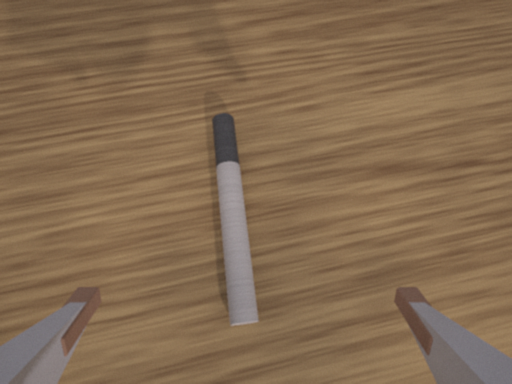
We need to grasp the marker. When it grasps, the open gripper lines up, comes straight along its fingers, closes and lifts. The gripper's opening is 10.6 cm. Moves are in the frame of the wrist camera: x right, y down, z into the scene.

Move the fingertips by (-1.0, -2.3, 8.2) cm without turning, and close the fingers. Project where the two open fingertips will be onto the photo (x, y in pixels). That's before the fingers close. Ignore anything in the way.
(148, 214) and (322, 215)

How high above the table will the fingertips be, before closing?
1.8 cm

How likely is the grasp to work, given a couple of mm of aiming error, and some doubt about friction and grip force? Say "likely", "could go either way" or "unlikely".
unlikely

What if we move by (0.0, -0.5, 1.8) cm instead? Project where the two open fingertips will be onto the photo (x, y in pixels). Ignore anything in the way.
(121, 268) and (376, 269)

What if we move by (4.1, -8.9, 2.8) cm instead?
(223, 73) and (460, 76)
